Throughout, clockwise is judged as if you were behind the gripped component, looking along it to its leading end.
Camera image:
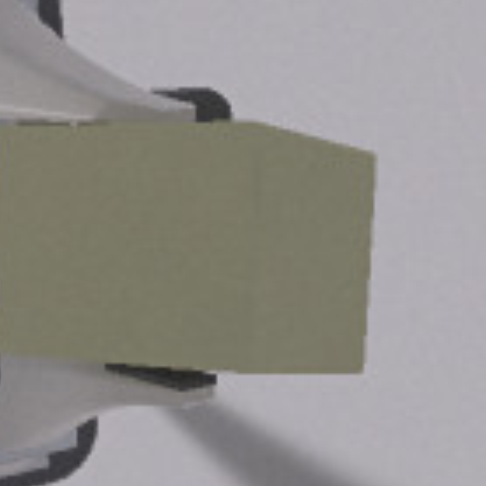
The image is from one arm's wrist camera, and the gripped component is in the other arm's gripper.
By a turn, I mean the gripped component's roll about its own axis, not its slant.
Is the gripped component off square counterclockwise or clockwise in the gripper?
Counterclockwise
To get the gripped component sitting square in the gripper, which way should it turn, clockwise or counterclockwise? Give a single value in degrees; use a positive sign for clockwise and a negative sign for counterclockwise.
13.1
